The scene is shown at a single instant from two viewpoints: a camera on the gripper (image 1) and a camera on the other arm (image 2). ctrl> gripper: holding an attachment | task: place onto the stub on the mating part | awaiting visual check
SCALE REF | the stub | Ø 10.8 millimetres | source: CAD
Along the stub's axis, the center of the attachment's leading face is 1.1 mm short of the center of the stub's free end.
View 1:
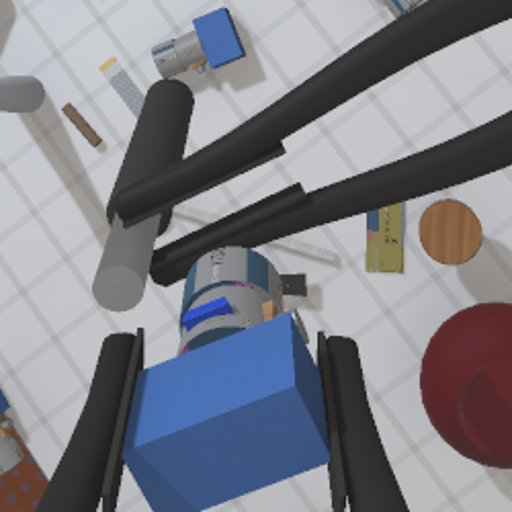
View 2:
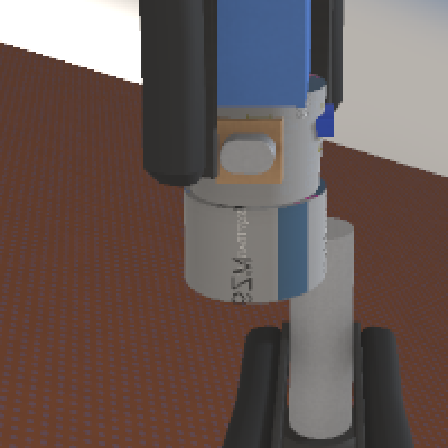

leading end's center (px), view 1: [233, 290]
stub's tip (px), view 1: [118, 289]
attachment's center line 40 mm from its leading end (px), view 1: [228, 421]
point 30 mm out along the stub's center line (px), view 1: [92, 380]
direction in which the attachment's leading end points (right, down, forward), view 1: [-0.02, -0.26, 0.96]
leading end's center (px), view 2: [255, 274]
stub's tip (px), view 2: [322, 228]
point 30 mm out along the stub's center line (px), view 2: [323, 52]
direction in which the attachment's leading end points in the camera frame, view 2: [-0.01, 0.99, 0.12]
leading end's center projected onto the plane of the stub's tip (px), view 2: [255, 281]
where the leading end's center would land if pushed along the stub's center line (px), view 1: [233, 287]
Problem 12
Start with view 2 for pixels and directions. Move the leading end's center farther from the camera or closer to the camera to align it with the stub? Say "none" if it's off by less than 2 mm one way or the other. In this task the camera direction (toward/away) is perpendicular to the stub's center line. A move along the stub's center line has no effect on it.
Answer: farther
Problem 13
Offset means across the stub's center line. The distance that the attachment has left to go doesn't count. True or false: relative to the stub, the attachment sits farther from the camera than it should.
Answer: False
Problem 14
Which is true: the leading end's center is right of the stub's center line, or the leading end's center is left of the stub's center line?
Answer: left
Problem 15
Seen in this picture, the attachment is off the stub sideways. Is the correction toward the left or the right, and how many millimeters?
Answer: Toward the right, 10.3 mm
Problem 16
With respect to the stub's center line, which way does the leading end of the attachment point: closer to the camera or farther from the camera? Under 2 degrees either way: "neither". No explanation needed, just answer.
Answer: neither
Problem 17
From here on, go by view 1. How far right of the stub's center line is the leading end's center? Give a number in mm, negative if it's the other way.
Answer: 23.6
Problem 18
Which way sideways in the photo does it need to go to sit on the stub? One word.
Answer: left
